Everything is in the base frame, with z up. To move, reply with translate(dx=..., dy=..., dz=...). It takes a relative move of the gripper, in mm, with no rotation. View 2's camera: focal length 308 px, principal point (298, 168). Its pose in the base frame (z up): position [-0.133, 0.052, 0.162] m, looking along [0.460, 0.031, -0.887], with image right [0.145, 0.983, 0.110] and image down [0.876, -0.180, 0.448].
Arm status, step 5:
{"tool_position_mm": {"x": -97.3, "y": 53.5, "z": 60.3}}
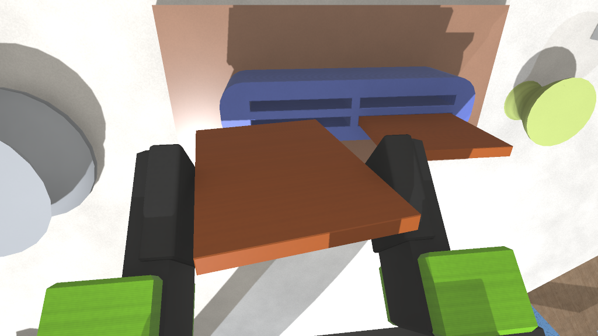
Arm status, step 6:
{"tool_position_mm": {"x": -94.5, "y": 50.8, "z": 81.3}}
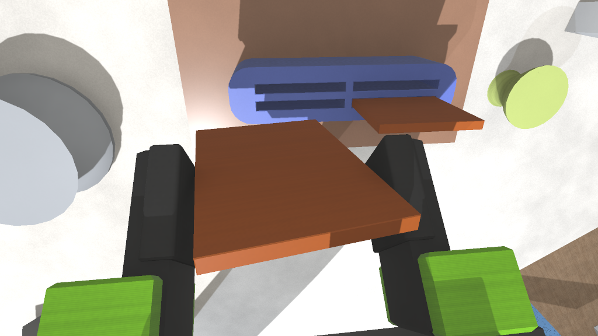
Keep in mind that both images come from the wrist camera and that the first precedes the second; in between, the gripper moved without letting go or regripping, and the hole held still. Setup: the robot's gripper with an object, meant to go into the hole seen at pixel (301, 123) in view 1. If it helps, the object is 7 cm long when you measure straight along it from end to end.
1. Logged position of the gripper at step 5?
{"x": -97.3, "y": 53.5, "z": 60.3}

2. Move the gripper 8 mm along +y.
translate(dx=0.0, dy=8.0, dz=0.0)
